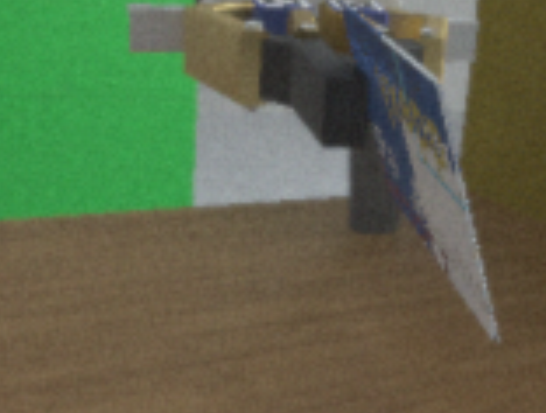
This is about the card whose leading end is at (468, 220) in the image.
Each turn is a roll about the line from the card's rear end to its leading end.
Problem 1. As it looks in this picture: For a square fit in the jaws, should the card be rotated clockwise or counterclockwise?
Clockwise
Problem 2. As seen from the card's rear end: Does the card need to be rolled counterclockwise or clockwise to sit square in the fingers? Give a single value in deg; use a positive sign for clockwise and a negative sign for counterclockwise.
-18.3
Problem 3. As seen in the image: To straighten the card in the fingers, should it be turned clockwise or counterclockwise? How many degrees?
18.3 deg clockwise
